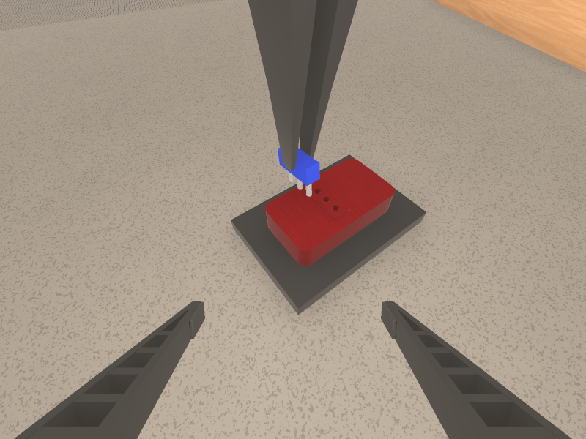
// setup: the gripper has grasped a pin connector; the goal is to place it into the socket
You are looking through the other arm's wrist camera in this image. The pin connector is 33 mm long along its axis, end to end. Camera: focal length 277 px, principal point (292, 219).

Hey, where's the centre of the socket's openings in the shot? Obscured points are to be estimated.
(326, 198)
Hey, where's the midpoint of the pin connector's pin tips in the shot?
(300, 187)
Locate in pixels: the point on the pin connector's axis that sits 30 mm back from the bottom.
(298, 158)
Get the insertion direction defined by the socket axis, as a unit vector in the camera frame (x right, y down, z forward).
[0.02, 0.60, 0.80]
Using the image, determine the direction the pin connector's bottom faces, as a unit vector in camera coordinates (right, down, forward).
[0.08, 0.67, 0.74]
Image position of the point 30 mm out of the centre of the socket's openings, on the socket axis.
(329, 173)
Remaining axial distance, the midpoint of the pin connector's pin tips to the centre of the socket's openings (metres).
0.0055 m
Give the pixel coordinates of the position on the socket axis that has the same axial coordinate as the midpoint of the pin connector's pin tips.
(326, 194)
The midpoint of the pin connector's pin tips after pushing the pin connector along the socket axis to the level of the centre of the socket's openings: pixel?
(300, 191)
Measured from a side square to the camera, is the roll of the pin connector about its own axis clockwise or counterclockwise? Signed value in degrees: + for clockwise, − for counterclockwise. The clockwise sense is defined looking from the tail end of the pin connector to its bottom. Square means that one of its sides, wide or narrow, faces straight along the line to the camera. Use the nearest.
-34
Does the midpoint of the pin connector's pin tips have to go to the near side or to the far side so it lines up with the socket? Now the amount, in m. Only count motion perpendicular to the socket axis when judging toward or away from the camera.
Near side, 0.0066 m
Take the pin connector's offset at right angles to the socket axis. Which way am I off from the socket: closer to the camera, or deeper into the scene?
Deeper into the scene.
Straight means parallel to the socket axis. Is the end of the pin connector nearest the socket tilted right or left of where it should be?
right
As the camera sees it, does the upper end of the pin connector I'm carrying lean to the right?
No
